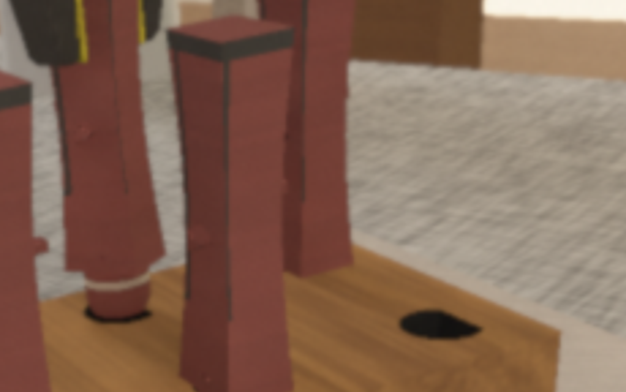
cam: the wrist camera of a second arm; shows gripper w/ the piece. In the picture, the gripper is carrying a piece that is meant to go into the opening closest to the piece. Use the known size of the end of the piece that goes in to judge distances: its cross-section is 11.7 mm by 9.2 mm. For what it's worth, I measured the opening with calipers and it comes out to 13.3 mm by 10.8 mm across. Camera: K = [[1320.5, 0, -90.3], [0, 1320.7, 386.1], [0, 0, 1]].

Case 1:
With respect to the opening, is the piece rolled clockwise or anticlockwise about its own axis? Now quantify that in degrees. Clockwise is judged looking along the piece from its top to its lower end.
34 degrees anticlockwise
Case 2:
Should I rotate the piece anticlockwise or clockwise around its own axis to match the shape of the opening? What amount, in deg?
34 degrees clockwise
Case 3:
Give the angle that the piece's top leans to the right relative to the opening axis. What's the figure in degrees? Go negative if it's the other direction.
-2
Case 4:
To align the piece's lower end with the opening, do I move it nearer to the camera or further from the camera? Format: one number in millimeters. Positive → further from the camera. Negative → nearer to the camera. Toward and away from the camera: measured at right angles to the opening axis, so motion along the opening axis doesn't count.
0.2
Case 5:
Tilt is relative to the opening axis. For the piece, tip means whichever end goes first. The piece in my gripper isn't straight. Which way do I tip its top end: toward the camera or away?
Toward the camera.
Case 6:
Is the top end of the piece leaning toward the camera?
No
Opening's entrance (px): (119, 309)
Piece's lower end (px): (119, 307)
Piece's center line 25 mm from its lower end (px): (106, 173)
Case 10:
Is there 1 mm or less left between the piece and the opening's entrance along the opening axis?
Yes
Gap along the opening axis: 0.5 mm
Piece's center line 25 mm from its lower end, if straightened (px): (112, 175)
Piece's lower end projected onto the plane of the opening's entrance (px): (120, 310)
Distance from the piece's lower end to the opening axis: 0.2 mm
